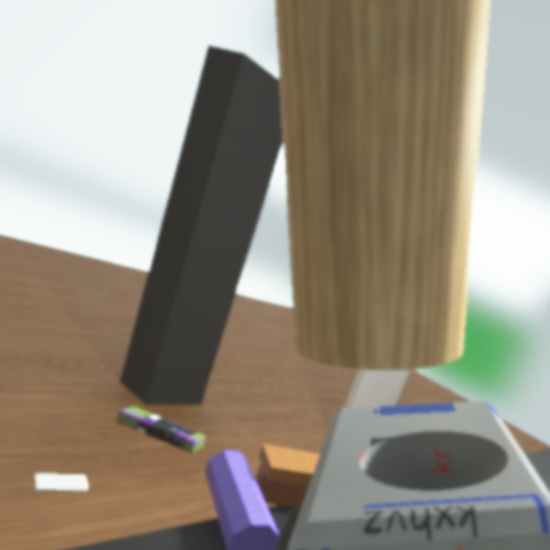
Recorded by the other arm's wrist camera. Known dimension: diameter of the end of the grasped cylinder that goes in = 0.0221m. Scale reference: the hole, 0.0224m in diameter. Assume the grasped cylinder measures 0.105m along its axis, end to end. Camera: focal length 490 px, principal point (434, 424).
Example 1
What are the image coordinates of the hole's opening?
(434, 456)
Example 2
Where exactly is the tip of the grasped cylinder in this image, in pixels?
(380, 345)
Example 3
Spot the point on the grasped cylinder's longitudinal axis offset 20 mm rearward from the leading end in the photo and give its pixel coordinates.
(382, 180)
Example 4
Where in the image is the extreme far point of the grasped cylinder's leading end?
(383, 328)
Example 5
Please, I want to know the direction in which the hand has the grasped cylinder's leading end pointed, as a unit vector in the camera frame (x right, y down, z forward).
[-0.05, 0.92, 0.40]
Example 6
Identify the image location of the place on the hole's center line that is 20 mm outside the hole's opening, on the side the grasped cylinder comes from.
(430, 324)
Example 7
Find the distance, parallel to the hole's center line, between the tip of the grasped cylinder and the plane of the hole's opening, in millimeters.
17.7 mm
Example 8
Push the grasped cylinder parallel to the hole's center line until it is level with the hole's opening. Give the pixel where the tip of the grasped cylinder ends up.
(387, 465)
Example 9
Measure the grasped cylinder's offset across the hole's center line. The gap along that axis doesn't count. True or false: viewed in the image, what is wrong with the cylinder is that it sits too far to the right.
False
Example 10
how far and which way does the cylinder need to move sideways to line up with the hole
7.0 mm right
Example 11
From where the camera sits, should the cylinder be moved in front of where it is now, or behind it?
behind
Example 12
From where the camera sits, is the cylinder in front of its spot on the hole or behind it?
in front
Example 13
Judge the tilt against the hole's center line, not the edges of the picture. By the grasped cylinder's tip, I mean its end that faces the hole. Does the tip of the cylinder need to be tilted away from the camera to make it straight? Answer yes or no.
no
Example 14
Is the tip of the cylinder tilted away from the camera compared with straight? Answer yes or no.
yes
